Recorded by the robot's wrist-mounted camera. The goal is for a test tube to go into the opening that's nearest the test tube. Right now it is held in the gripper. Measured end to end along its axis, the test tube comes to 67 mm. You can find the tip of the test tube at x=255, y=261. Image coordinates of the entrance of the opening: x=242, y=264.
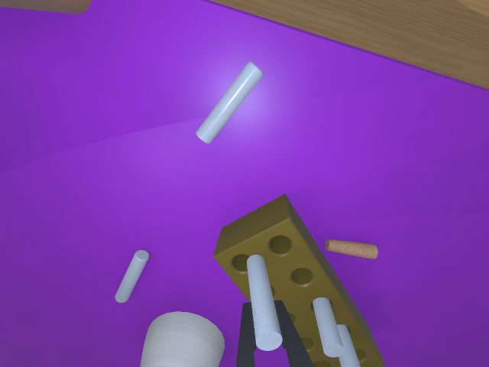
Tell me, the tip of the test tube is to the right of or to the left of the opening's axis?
Right
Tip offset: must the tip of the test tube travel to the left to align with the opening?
Yes
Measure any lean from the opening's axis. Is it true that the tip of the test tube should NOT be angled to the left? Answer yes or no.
yes
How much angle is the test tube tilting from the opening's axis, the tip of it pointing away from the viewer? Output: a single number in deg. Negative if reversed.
3
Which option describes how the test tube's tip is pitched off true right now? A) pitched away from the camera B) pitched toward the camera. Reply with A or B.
A
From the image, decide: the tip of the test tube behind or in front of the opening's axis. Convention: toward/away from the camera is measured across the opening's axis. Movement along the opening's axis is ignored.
In front
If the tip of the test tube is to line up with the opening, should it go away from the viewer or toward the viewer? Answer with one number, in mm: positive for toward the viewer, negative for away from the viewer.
-5
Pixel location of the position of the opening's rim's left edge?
x=231, y=263
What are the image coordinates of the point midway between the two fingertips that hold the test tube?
x=262, y=304
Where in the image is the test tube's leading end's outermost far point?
x=254, y=268
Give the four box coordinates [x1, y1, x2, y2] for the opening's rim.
[231, 255, 253, 272]
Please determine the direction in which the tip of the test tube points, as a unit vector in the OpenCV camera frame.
[-0.06, -0.31, 0.95]
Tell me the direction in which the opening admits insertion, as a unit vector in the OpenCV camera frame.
[0.08, -0.36, 0.93]
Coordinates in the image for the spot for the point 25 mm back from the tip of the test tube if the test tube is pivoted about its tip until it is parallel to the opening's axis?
x=254, y=285
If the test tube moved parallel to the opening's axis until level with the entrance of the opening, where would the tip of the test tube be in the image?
x=255, y=260
